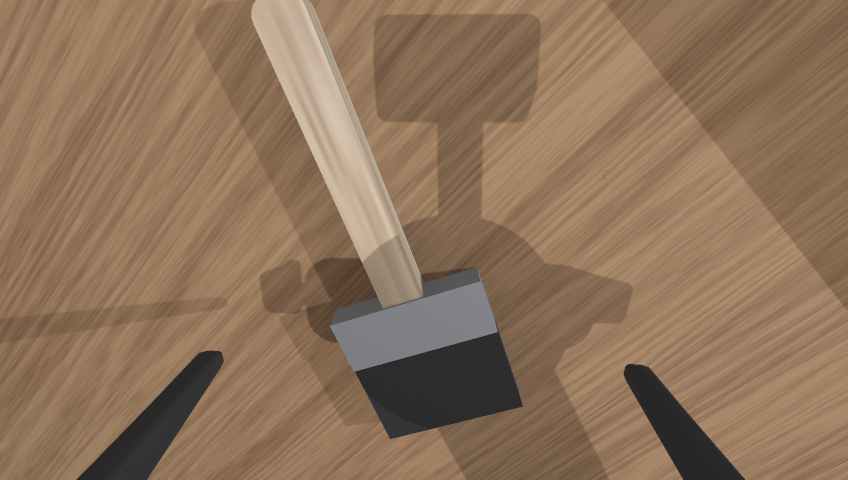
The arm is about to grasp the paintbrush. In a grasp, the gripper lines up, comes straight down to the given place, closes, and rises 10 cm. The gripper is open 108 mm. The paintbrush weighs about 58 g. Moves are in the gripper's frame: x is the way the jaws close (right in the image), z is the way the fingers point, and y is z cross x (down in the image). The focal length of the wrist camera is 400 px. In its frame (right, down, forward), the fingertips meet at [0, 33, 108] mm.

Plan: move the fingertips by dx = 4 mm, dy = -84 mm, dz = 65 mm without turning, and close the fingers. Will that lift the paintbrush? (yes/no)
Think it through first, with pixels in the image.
Open fingertips: [283, 31] and [604, 39]
Their height above the table: 5 mm
Way in: a finger hits the paintbrush at [276, 24].
Answer: no
